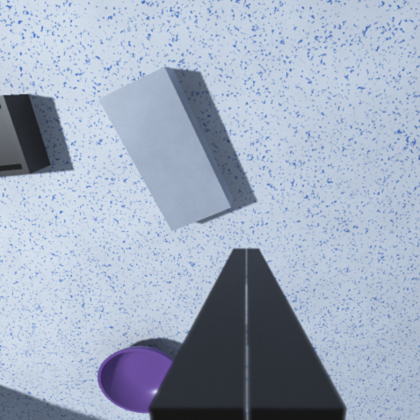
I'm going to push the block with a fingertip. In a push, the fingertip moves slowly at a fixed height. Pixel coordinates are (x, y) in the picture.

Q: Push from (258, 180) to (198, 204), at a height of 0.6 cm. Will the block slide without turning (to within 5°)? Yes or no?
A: No
